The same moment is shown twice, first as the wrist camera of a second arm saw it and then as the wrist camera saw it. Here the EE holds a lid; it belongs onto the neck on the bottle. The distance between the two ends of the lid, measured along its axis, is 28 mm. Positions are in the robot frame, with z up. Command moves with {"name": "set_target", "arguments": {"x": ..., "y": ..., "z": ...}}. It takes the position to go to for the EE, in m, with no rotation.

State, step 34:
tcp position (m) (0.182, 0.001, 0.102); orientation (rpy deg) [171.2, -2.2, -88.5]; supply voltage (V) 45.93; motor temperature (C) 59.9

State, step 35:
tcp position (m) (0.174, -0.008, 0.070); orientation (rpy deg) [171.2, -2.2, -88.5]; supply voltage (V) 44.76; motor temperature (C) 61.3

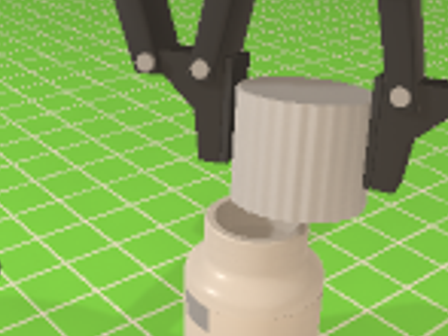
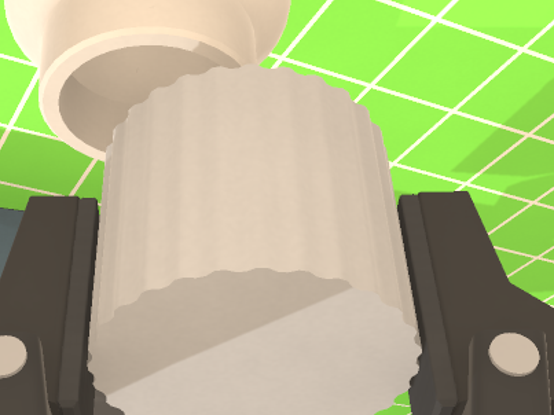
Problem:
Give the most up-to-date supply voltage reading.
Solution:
44.76 V
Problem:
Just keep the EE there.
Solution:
{"name": "set_target", "arguments": {"x": 0.174, "y": -0.008, "z": 0.070}}
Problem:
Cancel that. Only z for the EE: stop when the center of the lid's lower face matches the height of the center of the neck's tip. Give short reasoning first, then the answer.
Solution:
Now at (0.174, -0.008, 0.070)
Move by (0.000, 0.000, -0.009)
x: 0.174 + 0.000 = 0.174
y: -0.008 + 0.000 = -0.008
z: 0.070 - 0.009 = 0.061
=> {"name": "set_target", "arguments": {"x": 0.174, "y": -0.008, "z": 0.061}}
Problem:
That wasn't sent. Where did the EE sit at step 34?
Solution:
(0.182, 0.001, 0.102)
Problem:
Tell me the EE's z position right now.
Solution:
0.070 m
